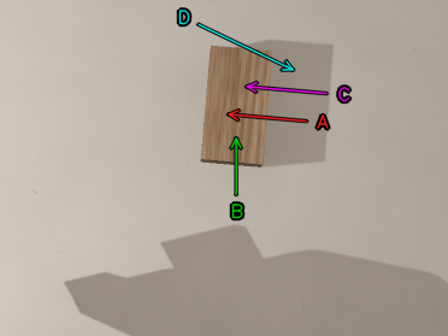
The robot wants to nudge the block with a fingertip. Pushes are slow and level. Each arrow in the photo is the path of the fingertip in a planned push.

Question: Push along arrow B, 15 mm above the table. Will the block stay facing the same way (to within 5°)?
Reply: Yes
